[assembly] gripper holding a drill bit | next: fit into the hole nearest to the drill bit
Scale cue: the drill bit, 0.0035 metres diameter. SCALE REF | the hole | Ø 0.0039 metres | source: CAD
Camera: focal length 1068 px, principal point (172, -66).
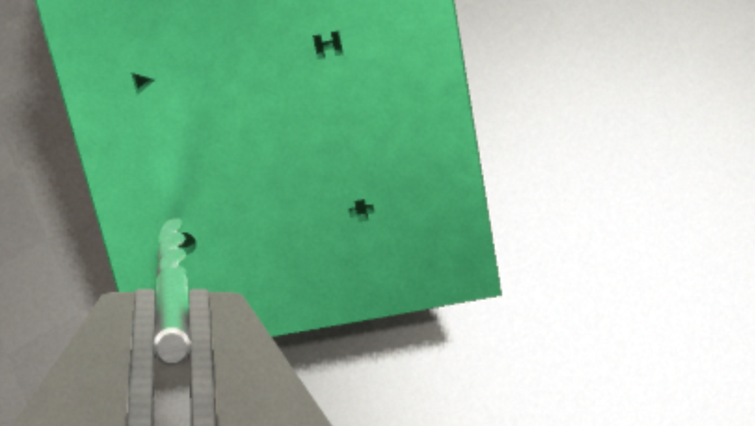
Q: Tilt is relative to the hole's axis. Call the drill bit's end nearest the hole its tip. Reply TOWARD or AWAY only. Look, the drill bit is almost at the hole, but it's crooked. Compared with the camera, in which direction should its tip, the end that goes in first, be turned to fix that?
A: TOWARD

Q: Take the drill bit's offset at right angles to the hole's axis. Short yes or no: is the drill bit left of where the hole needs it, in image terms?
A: Yes

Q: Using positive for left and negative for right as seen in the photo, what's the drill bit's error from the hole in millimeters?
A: +2 mm

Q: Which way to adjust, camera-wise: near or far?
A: Far.

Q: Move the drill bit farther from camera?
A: Yes

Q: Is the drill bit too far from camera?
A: No
